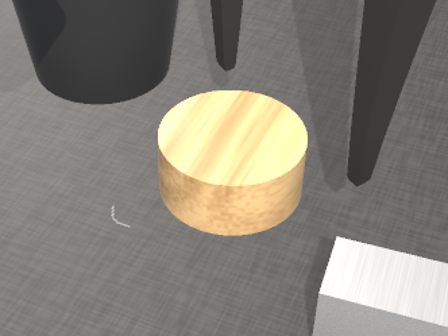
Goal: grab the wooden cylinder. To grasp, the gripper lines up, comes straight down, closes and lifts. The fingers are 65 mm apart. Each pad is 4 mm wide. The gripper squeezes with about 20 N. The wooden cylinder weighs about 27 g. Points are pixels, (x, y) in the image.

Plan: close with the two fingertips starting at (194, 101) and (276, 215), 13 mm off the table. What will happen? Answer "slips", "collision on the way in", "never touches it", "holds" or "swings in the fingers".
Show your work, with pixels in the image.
Way in: clear.
The fingers overlap it by 10 mm from their tips.
Width at the pads: 49 mm
Once gripped, the pads press on it head-on.
Weight: about 27 g
Center of mass: (231, 160), 1 mm horizontally from the middle of where it's gripped
The pads can hold that.
Answer: holds
